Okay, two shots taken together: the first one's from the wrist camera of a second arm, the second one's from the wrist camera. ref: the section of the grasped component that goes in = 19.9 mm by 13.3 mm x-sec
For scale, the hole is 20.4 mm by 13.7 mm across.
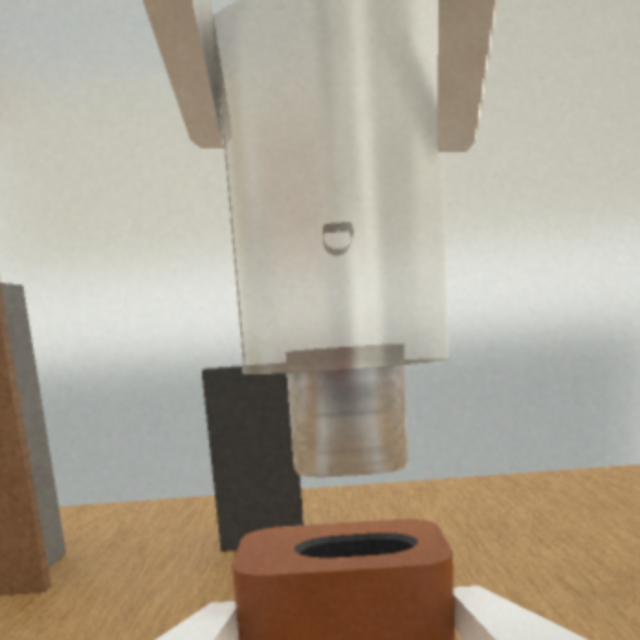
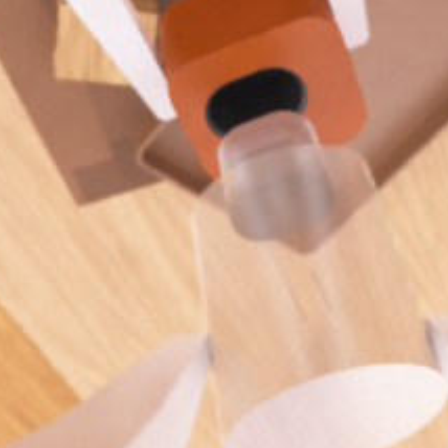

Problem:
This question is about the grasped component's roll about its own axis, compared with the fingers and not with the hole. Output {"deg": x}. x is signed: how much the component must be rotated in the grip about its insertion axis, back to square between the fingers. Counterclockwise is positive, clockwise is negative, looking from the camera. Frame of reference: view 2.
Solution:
{"deg": -14}
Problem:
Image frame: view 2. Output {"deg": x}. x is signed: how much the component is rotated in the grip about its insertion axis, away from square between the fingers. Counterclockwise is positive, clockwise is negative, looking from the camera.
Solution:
{"deg": 14}
